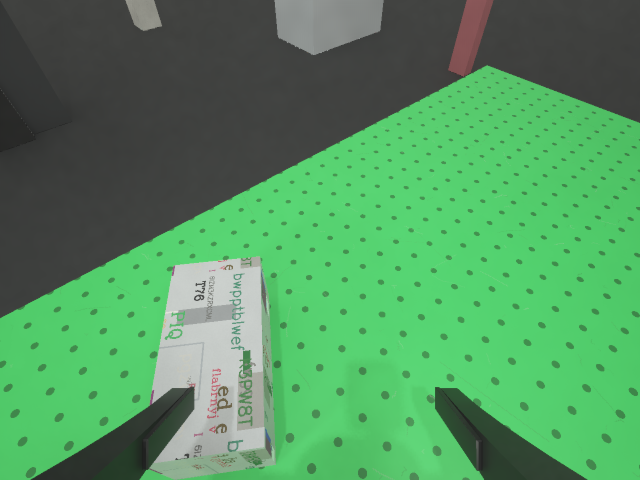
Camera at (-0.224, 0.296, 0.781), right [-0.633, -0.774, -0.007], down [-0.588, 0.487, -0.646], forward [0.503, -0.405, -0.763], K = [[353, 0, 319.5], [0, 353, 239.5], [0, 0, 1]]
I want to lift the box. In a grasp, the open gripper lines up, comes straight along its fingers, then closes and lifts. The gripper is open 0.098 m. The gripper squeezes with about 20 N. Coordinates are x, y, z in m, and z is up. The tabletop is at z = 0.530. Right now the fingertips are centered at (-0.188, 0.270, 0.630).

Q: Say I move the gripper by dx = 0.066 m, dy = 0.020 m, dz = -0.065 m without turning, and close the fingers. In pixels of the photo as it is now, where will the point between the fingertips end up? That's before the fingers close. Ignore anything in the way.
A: (225, 364)

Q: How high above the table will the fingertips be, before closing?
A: 0.034 m

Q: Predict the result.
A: It's held firmly, and lifts cleanly.

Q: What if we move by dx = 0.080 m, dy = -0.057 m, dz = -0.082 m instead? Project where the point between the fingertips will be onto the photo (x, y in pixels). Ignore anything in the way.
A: (309, 295)

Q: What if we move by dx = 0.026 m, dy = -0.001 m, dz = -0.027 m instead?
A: (285, 370)

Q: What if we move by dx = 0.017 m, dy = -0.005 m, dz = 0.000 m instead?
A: (299, 357)

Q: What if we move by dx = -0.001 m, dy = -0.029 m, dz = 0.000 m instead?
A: (367, 354)

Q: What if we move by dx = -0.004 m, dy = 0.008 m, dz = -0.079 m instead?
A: (310, 456)

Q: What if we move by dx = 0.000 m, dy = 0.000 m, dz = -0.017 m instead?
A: (315, 409)

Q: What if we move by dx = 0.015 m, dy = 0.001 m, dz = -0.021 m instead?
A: (294, 386)

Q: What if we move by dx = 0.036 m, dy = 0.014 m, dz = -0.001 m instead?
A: (238, 354)
